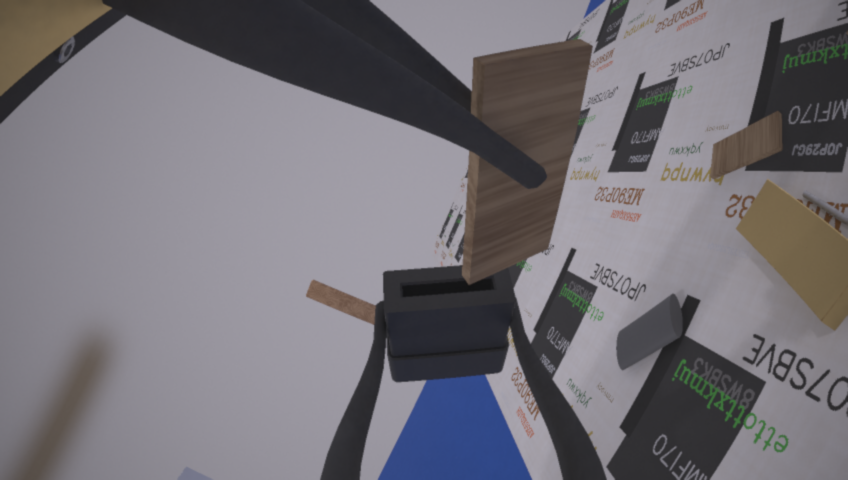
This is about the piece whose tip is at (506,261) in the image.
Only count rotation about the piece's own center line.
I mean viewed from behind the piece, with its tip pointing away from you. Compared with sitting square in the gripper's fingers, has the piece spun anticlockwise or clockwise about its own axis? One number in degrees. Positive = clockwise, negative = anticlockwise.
-23
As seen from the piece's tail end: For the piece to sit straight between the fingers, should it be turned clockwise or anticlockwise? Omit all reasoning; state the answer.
Clockwise
